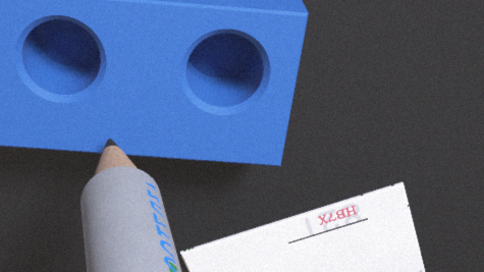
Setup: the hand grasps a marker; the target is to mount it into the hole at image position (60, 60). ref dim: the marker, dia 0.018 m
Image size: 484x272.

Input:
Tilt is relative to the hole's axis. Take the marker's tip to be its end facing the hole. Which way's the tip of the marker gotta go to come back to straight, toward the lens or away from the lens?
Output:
Toward
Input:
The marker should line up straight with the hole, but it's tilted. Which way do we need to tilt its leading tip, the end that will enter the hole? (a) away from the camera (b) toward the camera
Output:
b
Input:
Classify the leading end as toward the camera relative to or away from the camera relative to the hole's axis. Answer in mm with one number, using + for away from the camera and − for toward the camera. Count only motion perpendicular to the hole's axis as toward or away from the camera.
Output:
16.4
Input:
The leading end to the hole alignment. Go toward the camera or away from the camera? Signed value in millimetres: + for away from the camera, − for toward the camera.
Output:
-16.4
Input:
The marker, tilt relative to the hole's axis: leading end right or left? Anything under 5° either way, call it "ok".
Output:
left
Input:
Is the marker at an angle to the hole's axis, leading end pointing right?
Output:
no
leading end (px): (110, 141)
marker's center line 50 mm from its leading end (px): (130, 252)
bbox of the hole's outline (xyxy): [21, 21, 99, 97]
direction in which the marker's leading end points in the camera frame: [-0.15, -0.54, 0.83]
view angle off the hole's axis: 22.2°
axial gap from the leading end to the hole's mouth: 3.6 mm
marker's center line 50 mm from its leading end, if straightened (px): (91, 254)
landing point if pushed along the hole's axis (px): (111, 135)
